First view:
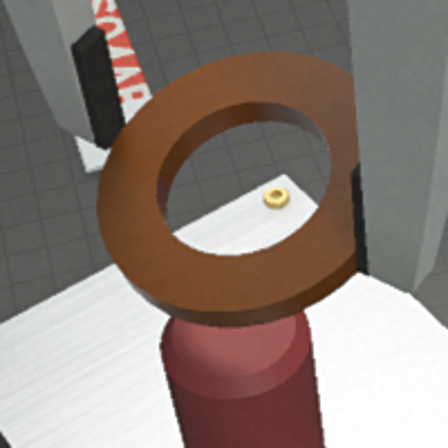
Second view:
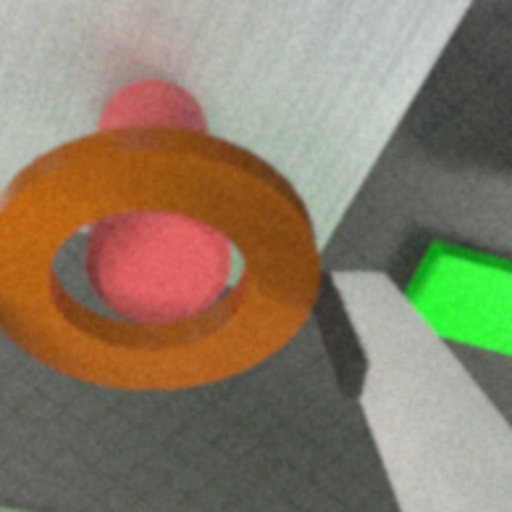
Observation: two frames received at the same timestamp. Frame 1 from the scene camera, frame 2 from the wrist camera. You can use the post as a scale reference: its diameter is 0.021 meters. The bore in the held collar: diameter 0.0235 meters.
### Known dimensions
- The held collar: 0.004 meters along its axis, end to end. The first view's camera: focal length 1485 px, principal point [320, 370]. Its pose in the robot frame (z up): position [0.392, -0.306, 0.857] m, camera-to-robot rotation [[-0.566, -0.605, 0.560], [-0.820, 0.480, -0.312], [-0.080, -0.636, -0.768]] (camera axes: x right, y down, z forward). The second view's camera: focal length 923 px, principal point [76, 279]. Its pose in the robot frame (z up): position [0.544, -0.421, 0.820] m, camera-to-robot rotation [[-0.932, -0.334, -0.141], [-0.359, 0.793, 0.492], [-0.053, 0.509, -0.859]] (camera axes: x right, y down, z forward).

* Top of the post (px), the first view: [233, 329]
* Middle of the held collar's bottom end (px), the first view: [251, 195]
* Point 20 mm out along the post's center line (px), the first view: [213, 224]
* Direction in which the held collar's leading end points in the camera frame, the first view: [0.23, 0.44, 0.87]
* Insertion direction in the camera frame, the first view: [0.08, 0.64, 0.77]
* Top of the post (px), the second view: [158, 269]
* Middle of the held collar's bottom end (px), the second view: [147, 259]
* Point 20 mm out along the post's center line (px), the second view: [162, 351]
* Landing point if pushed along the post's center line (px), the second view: [145, 203]
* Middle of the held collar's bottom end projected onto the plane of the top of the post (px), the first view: [264, 275]

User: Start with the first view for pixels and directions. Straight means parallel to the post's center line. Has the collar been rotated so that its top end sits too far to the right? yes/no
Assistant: no

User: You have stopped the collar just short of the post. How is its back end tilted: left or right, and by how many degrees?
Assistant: Left, 11°

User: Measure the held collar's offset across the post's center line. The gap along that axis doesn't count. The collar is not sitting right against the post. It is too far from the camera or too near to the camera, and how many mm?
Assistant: Too far from the camera, by 9 mm.

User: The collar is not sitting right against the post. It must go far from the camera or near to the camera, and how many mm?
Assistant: Near to the camera, by 9 mm.

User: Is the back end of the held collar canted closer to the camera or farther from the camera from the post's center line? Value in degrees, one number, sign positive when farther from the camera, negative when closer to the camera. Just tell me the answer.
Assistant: -11

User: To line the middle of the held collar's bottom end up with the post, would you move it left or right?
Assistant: Left

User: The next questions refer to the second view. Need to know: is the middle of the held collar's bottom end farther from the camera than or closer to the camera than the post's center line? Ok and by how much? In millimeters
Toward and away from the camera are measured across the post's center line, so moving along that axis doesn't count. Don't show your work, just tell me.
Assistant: Closer, 10 mm
